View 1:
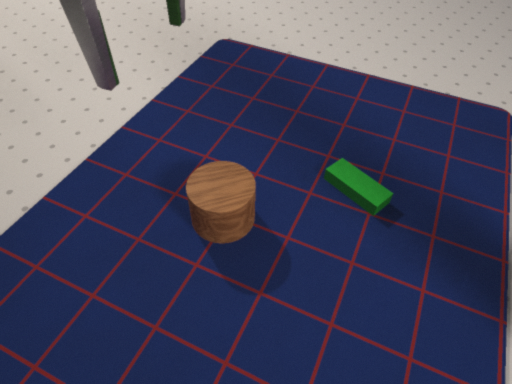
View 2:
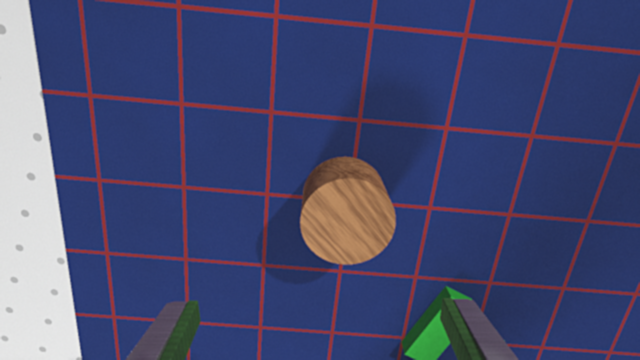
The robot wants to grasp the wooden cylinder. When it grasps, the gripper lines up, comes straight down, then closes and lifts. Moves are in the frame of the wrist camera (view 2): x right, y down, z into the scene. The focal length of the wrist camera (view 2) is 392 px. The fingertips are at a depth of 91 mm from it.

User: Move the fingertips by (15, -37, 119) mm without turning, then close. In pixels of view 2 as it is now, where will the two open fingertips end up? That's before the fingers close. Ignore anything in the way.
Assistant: (296, 167) and (400, 166)

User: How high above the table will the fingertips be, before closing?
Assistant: 9 mm

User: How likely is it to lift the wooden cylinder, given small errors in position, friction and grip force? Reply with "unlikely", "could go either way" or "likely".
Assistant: unlikely

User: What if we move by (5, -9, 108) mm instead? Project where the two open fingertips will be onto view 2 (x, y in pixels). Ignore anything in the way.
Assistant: (275, 222) and (385, 221)

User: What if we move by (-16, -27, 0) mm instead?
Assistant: (129, 195) and (370, 192)

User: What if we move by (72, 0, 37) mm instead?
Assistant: (455, 272) and (626, 271)

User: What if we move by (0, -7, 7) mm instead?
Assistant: (208, 272) and (432, 269)

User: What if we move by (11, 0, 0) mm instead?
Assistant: (245, 310) and (486, 307)
